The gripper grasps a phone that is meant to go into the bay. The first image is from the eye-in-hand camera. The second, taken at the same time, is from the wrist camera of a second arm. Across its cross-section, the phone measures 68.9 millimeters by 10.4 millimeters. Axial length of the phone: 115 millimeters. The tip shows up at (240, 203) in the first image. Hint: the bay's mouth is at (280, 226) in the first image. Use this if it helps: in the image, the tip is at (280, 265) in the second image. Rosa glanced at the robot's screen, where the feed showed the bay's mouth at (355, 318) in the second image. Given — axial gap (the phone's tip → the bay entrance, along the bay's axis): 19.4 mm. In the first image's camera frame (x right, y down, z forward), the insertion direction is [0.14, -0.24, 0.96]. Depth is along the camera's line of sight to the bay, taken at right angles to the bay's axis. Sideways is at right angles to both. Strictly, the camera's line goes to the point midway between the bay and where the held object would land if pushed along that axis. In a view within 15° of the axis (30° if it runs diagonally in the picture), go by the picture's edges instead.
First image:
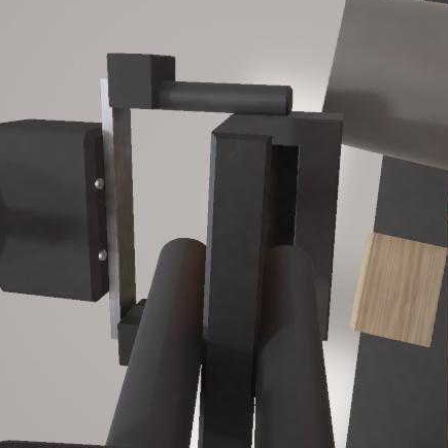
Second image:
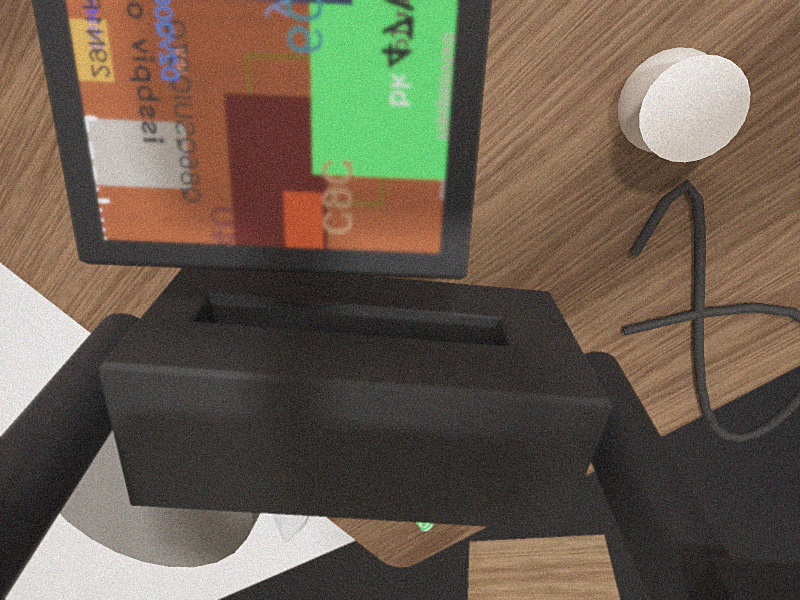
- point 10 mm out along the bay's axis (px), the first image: (278, 233)
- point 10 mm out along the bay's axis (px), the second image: (358, 280)
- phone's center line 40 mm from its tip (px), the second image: (270, 26)
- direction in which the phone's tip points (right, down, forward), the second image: [-0.04, 0.94, 0.34]
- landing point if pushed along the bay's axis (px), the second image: (281, 349)
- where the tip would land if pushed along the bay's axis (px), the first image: (249, 192)
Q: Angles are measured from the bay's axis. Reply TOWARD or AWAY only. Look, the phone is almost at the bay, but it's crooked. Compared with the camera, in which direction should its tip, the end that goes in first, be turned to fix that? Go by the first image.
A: TOWARD
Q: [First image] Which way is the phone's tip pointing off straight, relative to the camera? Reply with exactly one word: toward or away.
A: away
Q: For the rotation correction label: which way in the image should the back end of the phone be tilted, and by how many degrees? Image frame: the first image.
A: Left, 7°
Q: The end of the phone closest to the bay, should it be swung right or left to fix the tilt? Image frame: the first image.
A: It should be swung right.
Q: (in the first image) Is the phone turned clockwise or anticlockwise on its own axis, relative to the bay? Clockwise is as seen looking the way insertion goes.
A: clockwise
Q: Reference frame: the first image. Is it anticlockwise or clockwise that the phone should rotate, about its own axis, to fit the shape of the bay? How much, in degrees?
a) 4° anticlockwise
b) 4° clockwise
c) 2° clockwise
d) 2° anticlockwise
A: d
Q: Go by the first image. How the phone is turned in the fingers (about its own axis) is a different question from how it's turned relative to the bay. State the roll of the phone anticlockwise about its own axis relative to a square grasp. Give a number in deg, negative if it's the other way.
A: 1
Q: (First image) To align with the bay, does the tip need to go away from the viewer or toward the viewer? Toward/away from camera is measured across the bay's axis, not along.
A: away
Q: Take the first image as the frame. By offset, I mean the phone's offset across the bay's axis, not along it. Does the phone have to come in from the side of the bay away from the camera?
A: No
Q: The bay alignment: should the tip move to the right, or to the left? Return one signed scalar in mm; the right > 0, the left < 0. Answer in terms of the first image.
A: 19.1
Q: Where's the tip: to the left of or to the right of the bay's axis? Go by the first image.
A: left
